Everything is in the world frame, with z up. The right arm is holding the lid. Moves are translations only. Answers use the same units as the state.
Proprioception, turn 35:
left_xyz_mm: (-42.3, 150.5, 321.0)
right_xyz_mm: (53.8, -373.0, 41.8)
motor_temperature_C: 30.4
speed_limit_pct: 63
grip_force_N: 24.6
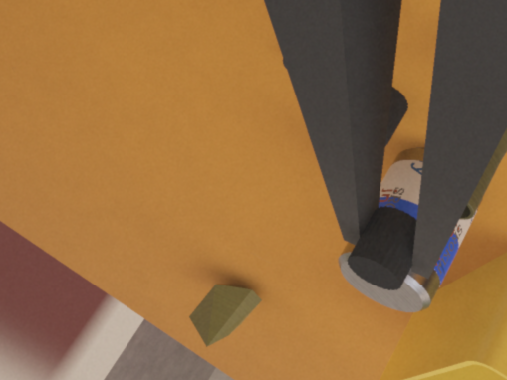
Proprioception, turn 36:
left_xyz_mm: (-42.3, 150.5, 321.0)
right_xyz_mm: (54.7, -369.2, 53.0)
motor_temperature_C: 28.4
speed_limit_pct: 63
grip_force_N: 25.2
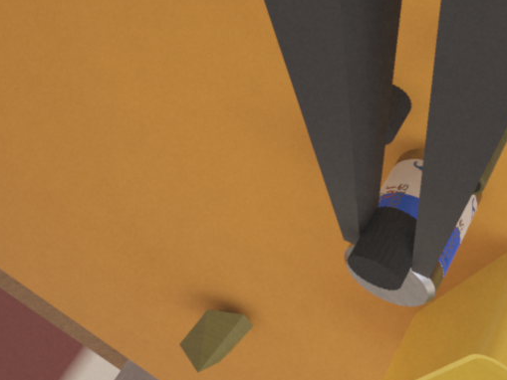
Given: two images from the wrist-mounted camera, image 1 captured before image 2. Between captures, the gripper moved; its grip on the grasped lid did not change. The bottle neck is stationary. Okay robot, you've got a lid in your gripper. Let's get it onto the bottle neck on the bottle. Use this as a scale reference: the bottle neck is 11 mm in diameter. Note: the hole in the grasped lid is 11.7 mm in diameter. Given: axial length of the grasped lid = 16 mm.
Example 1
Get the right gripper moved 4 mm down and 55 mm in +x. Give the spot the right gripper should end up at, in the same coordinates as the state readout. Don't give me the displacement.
(109.7, -369.2, 49.0)
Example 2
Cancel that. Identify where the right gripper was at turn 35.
(53.8, -373.0, 41.8)
